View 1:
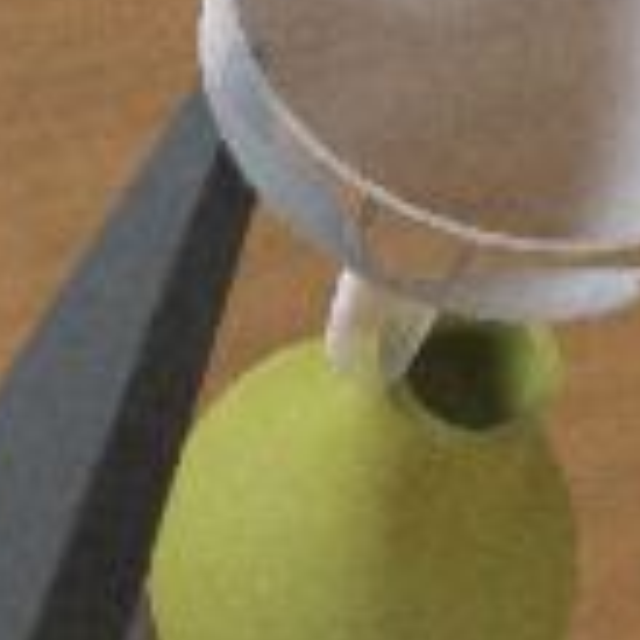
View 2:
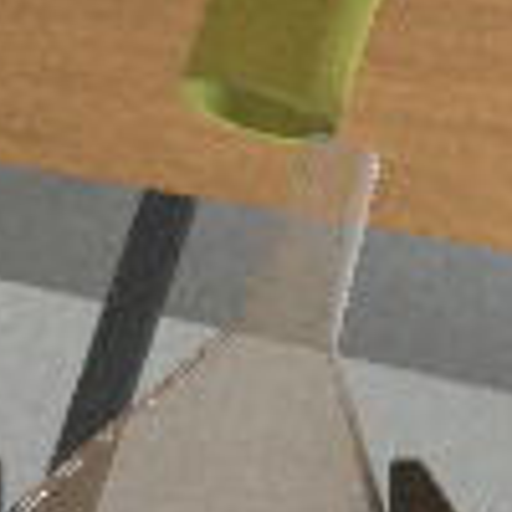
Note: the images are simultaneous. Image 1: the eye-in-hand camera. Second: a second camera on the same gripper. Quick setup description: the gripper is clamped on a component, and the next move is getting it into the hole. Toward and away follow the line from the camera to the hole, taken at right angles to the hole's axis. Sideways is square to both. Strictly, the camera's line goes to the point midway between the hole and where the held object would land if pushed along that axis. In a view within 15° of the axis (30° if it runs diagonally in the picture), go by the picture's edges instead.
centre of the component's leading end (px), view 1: [368, 346]
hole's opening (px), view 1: [470, 359]
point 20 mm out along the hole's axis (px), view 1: [519, 267]
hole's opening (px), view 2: [256, 112]
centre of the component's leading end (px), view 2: [343, 148]
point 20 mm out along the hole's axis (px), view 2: [206, 267]
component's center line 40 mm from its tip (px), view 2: [244, 475]
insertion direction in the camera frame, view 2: [0.30, -0.91, 0.28]
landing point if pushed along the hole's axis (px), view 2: [346, 138]
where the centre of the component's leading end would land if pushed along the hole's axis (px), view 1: [365, 351]
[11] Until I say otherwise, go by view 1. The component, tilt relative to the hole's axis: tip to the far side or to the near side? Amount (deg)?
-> near side, 1°
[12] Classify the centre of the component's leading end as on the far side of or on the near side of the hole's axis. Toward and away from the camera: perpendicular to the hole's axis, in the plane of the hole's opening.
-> near side
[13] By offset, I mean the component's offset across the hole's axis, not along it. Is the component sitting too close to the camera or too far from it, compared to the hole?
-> Too close
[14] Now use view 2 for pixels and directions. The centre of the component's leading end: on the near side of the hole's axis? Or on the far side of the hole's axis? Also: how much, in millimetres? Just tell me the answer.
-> near side, 0.6 mm
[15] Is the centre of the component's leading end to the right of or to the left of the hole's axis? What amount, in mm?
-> right, 11.2 mm
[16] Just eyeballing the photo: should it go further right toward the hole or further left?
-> It should go further left.
